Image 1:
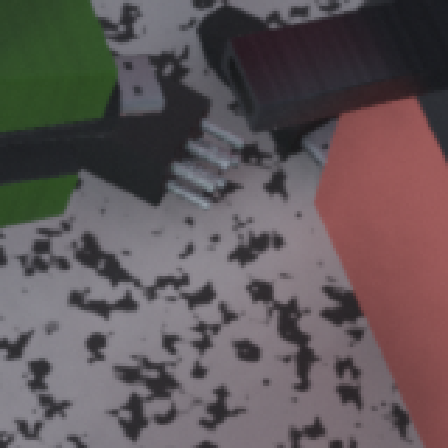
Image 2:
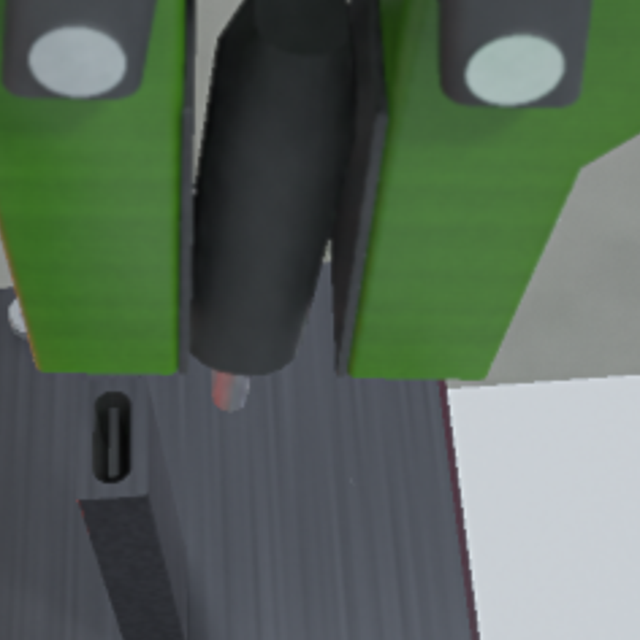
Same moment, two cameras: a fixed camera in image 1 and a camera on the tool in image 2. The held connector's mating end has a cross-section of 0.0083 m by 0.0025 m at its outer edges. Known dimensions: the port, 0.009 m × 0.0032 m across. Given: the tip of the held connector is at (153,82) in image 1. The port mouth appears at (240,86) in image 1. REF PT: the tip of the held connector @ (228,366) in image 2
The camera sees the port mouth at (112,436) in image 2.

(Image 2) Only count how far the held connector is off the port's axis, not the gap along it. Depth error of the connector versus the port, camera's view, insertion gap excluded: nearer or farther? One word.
nearer

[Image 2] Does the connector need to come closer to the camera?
No.

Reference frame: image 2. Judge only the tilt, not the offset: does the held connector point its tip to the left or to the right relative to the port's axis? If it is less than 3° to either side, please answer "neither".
Left

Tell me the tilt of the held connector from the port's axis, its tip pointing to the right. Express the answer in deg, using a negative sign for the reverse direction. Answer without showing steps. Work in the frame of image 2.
-11.6

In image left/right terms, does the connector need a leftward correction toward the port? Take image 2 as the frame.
Yes

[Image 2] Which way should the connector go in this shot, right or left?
It should go left.
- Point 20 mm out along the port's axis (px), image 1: (94,119)
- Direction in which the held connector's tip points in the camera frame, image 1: [0.93, -0.14, 0.35]
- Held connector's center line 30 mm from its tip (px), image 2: (288,73)
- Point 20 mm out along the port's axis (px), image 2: (72,292)
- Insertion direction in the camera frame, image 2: [0.10, 0.57, 0.82]
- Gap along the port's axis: 15 mm
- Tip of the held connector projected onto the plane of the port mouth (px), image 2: (244,469)
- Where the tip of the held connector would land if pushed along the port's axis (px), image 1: (265,57)

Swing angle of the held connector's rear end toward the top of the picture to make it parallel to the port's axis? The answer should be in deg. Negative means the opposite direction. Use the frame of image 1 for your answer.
-7.2

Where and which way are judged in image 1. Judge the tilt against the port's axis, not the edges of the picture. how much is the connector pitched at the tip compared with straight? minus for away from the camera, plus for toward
-9.2°
